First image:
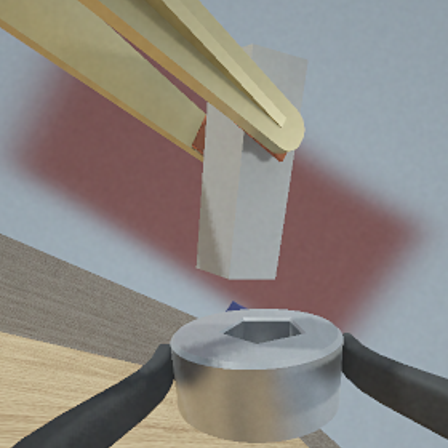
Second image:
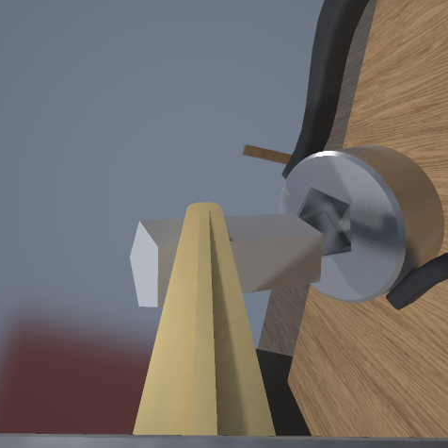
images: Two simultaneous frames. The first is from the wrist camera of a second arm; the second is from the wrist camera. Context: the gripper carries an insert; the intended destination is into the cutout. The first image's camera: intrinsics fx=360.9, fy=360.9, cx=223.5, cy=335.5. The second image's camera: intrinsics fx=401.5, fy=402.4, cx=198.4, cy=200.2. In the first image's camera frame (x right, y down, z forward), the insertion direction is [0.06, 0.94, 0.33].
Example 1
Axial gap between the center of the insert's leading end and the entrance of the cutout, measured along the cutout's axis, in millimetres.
24 mm

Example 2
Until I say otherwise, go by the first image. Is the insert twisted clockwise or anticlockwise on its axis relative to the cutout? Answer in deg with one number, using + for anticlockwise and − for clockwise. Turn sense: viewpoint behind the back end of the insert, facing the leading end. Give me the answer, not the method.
-1

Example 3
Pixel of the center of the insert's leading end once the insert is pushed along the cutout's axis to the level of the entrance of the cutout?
(240, 330)

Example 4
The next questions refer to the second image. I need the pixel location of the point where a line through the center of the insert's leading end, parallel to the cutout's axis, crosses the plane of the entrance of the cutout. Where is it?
(337, 238)

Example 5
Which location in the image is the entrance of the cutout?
(322, 225)

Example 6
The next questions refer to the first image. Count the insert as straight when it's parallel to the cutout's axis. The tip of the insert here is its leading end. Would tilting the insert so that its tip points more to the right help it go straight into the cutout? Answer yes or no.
yes

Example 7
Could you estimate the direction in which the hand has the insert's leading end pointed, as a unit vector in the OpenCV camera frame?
[-0.10, 0.93, 0.37]

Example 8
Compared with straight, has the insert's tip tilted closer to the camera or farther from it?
Farther from the camera.

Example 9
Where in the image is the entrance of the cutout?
(262, 328)

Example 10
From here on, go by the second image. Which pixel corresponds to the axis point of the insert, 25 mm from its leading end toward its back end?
(247, 256)

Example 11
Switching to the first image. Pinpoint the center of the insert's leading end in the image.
(237, 271)

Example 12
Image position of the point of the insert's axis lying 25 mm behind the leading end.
(245, 202)

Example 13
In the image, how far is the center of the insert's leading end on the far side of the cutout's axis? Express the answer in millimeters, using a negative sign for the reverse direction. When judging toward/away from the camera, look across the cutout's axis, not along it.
-2

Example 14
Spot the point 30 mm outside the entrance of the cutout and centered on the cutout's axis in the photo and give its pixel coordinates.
(260, 254)

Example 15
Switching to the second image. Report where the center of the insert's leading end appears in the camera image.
(298, 251)

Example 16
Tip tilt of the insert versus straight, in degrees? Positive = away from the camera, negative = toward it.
-2°

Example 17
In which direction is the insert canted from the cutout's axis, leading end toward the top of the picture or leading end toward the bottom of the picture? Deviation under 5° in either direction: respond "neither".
Down

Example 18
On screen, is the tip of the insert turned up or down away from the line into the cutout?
down
